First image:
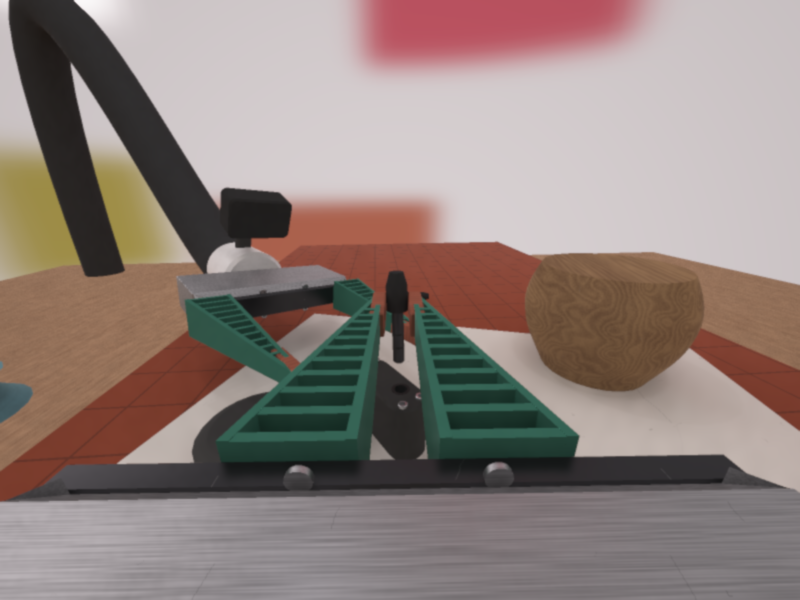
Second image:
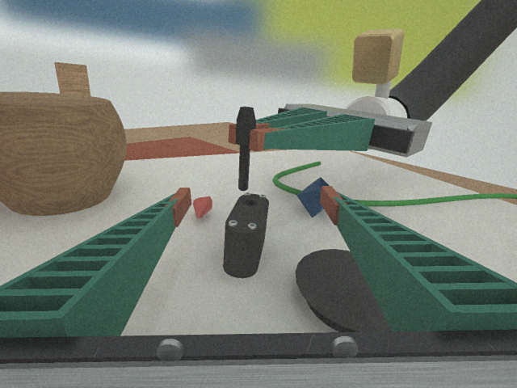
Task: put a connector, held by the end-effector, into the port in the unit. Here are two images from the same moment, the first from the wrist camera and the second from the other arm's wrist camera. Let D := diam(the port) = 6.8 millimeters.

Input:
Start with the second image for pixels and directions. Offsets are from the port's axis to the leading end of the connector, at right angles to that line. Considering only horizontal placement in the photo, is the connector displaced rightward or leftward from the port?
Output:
It's displaced leftward.

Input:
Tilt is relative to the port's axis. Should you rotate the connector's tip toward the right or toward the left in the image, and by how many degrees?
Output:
Toward the left, 2°

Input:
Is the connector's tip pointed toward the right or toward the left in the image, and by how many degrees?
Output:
Toward the right, 2°

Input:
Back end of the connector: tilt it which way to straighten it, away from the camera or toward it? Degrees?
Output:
Away from the camera, 3°

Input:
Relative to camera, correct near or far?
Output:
Far

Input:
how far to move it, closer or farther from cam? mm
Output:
farther, 6.5 mm
